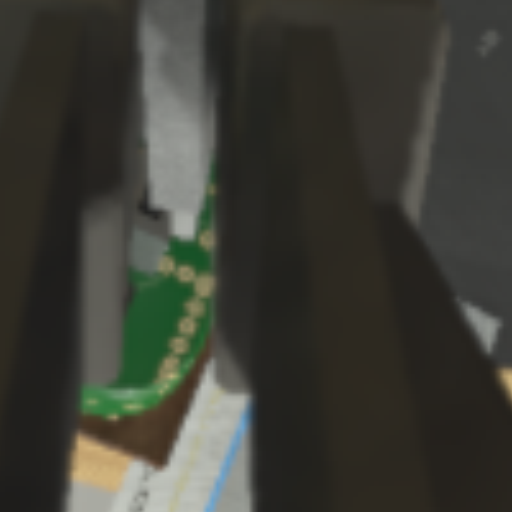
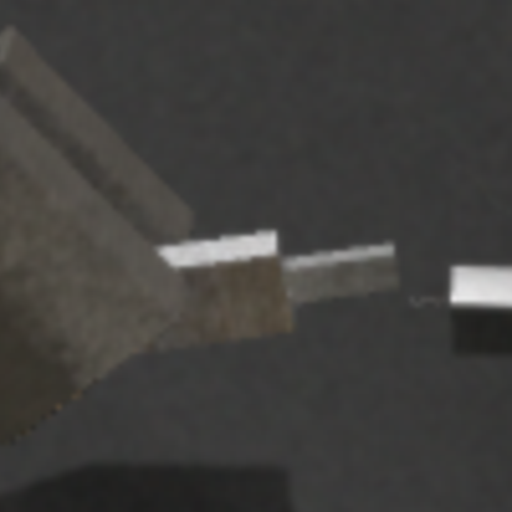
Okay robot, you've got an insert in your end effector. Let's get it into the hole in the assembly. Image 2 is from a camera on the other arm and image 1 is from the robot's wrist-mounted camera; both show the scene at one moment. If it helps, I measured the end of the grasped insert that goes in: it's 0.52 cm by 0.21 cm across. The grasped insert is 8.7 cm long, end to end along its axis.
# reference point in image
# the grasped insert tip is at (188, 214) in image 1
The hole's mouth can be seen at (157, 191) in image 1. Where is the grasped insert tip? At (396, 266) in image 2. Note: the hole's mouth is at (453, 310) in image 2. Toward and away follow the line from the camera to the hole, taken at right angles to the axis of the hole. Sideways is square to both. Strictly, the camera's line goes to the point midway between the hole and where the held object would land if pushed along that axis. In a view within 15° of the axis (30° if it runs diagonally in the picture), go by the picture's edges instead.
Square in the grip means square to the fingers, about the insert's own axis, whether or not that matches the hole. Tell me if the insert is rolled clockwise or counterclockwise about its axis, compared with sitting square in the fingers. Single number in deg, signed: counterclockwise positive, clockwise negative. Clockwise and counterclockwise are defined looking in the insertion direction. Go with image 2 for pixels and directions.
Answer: -8.8

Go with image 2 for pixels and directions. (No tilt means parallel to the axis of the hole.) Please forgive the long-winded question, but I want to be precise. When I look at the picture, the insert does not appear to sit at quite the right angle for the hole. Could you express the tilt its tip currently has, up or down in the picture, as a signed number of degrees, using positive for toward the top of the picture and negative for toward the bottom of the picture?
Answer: +9.9°

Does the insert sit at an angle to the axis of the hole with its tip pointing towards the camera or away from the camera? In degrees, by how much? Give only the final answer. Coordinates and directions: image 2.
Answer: Away, 3.7°

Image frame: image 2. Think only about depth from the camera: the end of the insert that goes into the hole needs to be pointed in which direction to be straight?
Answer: Toward the camera
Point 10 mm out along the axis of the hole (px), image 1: (169, 159)
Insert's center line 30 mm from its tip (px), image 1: (188, 51)
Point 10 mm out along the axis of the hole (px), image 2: (367, 308)
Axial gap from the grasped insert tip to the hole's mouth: 7 mm
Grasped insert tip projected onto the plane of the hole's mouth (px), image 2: (453, 268)
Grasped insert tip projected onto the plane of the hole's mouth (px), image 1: (179, 233)

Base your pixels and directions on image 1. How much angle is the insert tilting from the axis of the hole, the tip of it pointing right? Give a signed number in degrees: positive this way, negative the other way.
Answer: 9.7

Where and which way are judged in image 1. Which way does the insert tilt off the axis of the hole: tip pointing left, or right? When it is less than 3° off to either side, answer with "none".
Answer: Right
